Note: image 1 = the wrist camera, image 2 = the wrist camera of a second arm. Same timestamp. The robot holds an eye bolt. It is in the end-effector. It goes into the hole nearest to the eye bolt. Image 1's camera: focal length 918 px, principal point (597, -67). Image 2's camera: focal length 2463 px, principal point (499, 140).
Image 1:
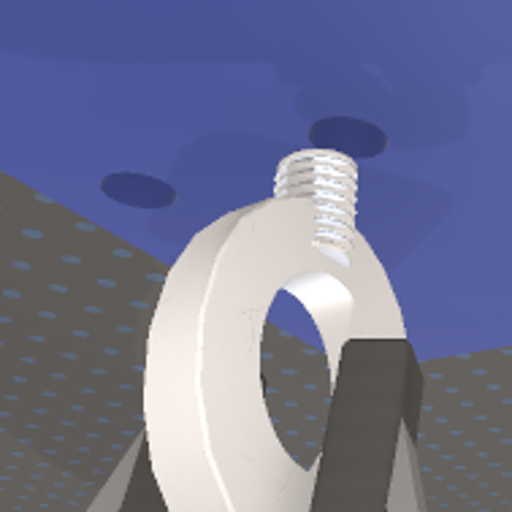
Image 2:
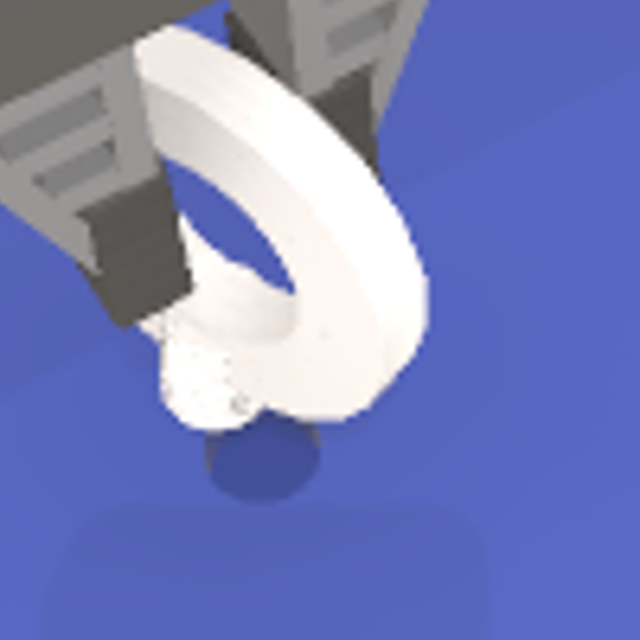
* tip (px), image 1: (317, 168)
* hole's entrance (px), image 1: (348, 138)
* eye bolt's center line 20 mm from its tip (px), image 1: (303, 329)
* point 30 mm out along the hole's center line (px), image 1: (297, 374)
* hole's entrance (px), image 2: (262, 449)
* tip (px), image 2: (216, 384)
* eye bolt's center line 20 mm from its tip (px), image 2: (220, 257)
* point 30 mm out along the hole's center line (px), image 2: (232, 283)
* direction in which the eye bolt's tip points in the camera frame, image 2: [-0.11, 0.60, 0.79]
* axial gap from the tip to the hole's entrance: 7 mm
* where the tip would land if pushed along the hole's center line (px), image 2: (223, 420)
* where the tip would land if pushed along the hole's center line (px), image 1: (329, 120)

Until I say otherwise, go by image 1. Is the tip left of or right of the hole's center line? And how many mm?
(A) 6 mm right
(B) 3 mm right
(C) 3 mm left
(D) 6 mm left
C

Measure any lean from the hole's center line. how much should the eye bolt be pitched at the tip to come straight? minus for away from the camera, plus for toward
+2.3°

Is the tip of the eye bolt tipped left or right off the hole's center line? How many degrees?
6.9 degrees left

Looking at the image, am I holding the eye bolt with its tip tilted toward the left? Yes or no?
Yes

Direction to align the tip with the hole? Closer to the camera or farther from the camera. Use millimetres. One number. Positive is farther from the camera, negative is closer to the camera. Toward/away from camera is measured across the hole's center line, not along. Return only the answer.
+4

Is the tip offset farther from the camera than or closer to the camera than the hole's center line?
closer
